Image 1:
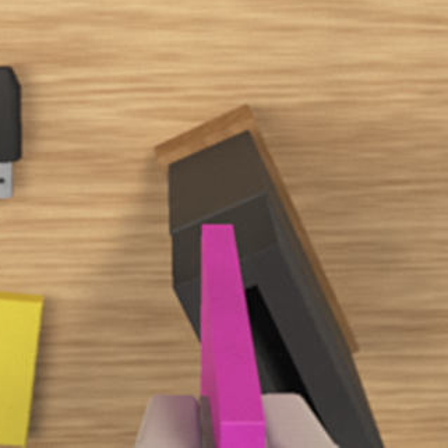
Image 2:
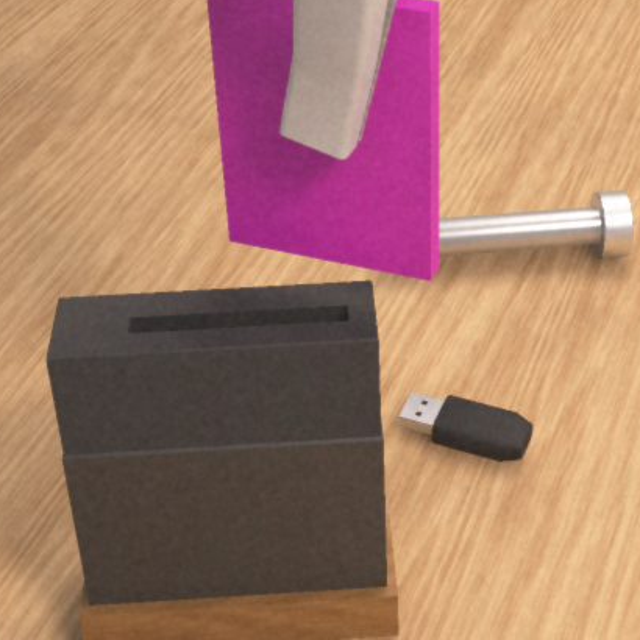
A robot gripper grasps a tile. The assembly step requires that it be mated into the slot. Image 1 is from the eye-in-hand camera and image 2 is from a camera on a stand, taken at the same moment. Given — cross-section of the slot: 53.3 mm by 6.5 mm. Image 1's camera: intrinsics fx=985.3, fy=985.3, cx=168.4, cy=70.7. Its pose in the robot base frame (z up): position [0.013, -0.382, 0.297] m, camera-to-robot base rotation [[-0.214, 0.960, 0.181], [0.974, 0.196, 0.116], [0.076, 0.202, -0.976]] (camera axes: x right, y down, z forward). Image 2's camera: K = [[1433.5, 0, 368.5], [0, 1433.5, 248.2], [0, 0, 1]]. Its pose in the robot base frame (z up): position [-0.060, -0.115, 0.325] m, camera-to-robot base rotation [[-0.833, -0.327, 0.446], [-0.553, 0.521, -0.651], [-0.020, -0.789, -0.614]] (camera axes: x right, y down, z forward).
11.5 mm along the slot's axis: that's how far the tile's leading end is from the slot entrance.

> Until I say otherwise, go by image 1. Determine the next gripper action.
Roll the tile 24.8° anticlockwise, as seen from its tail end. Move the tile 14.5 mm to the right and 20.5 mm away from the viewer. Then slide it straight in.
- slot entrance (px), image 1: (290, 388)
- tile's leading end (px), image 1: (215, 342)
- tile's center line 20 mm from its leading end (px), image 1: (220, 396)
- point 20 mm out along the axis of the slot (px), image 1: (303, 442)
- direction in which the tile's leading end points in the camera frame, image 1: [0.00, -0.24, 0.97]
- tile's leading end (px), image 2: (332, 254)
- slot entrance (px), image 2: (238, 319)
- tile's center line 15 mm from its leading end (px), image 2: (329, 202)
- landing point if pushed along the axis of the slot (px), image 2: (334, 293)
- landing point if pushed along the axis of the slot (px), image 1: (212, 316)
